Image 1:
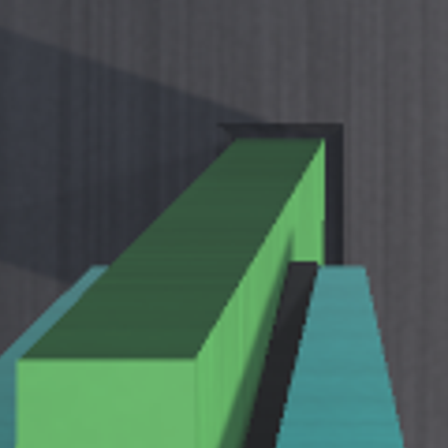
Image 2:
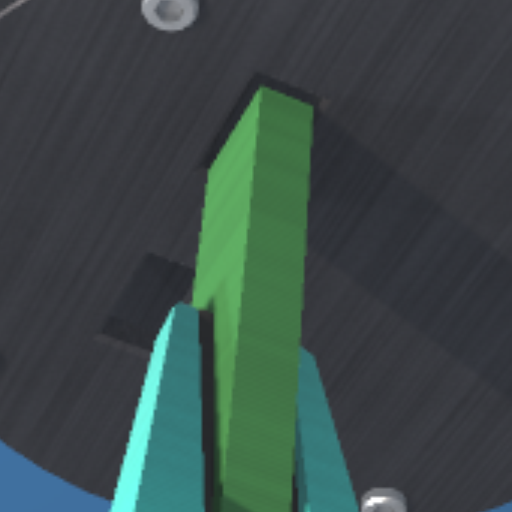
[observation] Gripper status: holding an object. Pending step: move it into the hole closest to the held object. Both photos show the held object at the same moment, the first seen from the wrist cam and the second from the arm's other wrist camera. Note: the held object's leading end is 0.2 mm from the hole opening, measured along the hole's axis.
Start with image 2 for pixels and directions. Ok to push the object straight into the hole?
Yes. It's lined up and straight, so push it straight in.
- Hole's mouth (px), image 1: (279, 243)
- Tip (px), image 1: (279, 240)
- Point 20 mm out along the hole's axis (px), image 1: (251, 295)
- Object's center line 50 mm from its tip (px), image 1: (188, 407)
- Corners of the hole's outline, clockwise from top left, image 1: (224, 132), (334, 132), (333, 354), (223, 354)
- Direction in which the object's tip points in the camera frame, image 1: [0.00, 0.04, 1.00]
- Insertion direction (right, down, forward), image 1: [0.00, 0.04, 1.00]
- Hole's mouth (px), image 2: (261, 137)
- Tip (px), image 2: (260, 139)
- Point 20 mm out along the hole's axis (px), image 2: (250, 251)
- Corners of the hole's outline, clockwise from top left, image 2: (259, 76), (322, 102), (262, 195), (201, 170)
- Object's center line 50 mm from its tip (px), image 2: (229, 468)
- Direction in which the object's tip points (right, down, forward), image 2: [0.06, -0.54, 0.84]
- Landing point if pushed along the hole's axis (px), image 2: (260, 138)
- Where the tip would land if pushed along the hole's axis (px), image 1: (279, 240)
